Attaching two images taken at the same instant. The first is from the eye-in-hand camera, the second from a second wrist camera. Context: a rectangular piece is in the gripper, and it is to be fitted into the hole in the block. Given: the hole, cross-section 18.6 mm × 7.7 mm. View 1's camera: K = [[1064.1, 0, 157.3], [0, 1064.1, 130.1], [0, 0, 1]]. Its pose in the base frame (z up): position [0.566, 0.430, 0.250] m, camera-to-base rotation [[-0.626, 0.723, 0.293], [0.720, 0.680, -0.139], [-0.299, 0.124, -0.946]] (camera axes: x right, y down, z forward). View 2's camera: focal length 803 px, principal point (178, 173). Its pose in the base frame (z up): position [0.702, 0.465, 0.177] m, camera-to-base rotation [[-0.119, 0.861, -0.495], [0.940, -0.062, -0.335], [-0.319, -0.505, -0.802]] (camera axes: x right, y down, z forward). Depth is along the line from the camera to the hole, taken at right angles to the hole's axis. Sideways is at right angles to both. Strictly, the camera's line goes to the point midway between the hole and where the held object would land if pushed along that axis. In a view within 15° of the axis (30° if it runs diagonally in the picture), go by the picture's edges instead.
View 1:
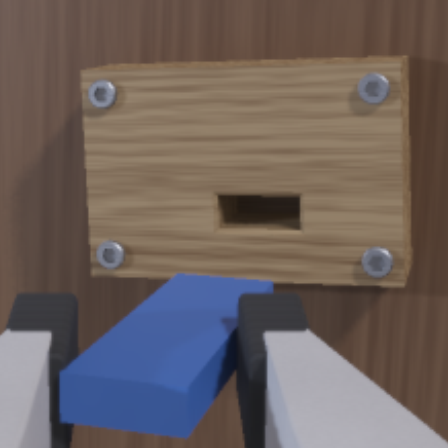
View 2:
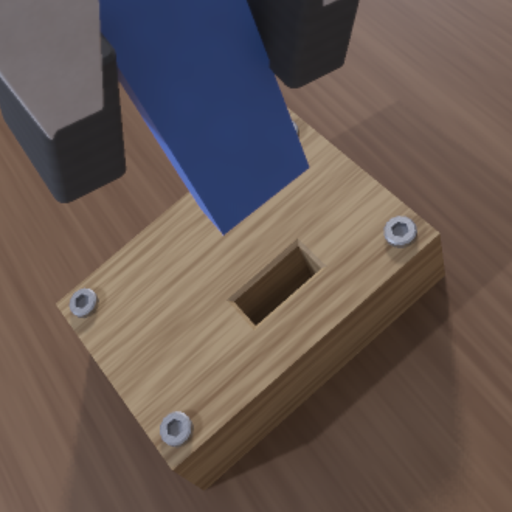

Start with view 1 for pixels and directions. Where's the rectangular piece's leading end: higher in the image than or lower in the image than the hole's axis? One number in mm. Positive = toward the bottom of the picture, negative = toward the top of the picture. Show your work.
Leading end at (224, 295), hole at (257, 213)
Gap along the axis ≈ 44.8 mm
Pushed straight in, it lands at (272, 241)
Its miss has a component of 26.7 px toward the bottom of the picture
Scale that way ≈ 4.4 px/mm
Offset = 26.7 / 4.4 = 6.1 mm
Final answer: +6.1

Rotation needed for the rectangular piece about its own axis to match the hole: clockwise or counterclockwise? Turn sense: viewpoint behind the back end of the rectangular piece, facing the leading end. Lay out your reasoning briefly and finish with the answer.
Across its leading end, its midline runs from (177, 291) to (272, 299)
Matched to the hole, that would run from (177, 293) to (272, 297)
So it's rolled about 3° clockwise
Final answer: Counterclockwise
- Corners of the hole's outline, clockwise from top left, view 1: (216, 196), (299, 196), (300, 231), (218, 229)
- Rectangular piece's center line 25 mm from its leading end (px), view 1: (187, 335)
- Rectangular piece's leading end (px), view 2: (254, 188)
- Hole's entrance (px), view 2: (276, 283)
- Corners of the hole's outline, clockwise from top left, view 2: (232, 300), (297, 243), (321, 266), (254, 324)
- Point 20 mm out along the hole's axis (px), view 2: (253, 242)
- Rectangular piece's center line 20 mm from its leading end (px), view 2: (219, 119)
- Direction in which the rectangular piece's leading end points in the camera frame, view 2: [0.33, 0.51, 0.79]
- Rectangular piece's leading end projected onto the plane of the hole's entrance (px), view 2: (306, 293)

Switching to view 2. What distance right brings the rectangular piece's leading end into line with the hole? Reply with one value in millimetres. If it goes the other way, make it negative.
-4.7

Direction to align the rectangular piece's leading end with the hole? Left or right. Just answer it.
Left
